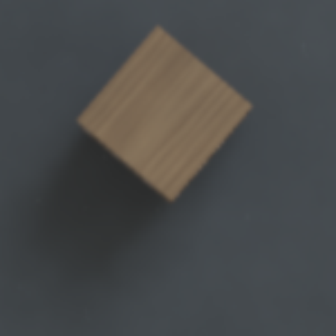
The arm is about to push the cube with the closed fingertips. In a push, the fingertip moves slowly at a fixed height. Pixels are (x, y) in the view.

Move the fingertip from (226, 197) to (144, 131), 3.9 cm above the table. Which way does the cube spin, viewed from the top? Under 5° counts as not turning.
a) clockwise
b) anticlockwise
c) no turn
a

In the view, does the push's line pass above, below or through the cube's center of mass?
Below it

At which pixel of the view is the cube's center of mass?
(164, 117)

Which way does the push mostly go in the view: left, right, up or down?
left
